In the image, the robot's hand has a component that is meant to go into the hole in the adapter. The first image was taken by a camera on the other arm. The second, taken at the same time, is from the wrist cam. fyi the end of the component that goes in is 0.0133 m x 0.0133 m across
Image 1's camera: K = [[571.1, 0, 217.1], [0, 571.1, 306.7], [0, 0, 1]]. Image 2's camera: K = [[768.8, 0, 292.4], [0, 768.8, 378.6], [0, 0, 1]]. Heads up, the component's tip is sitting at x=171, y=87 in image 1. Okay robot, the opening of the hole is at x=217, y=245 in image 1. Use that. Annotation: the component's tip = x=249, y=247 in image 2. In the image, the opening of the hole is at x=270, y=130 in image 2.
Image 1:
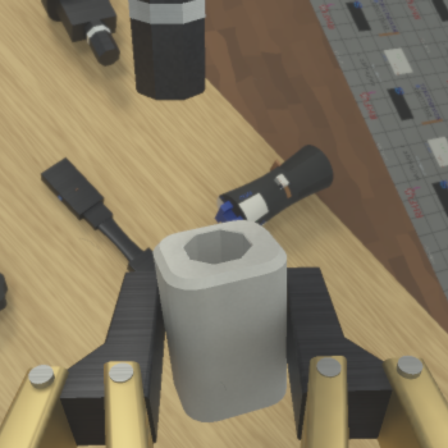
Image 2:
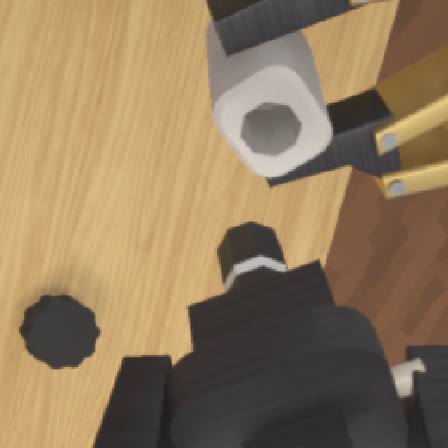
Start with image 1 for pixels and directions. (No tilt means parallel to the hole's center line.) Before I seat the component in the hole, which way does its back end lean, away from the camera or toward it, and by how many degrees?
Toward the camera, by 5.3 degrees.
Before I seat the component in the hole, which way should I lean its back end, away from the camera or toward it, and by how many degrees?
Away from the camera, by 5.3 degrees.
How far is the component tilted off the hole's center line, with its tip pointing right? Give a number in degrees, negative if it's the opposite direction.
-4.1
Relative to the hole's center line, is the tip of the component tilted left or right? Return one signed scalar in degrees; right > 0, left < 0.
-4.1
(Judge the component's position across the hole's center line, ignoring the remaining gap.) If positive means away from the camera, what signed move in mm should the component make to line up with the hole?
-10.2 mm
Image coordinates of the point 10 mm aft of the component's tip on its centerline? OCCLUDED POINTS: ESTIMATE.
x=168, y=33
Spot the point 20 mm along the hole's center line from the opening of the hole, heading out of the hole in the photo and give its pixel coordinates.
x=209, y=155
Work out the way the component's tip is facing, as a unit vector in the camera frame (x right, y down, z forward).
[-0.01, 0.75, 0.66]
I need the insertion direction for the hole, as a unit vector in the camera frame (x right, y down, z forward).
[0.07, 0.80, 0.59]
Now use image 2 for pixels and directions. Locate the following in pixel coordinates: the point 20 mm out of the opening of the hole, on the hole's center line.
x=279, y=181
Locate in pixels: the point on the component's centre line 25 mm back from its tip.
x=266, y=320
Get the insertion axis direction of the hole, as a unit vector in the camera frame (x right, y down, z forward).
[-0.11, -0.76, 0.63]
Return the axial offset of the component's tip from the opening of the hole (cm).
3.05 cm
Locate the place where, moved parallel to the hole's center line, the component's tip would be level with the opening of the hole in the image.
x=239, y=165
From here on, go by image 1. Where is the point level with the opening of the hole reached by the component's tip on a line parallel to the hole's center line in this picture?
x=186, y=225
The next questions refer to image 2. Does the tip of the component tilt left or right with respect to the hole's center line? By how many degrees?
left, 4.3 degrees
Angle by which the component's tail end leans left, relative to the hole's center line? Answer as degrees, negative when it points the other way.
-4.3
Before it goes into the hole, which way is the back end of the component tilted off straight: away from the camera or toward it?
The back end is tilted 5.2° toward the camera.
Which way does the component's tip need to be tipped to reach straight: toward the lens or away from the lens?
Toward the lens, by 5.2°.
